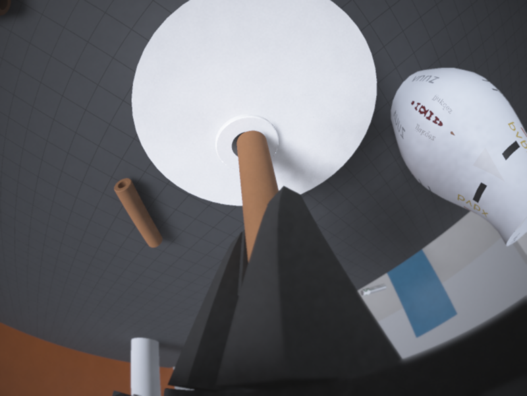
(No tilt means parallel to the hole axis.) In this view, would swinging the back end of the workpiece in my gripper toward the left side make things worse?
Yes
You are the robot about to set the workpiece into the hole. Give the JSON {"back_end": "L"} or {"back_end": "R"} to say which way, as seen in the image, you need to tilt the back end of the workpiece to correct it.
{"back_end": "R"}
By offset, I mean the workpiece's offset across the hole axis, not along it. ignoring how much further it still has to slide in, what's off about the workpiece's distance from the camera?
it's too close
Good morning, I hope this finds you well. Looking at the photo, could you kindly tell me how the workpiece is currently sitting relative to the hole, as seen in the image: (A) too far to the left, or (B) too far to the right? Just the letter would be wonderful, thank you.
B
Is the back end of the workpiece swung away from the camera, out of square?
Yes
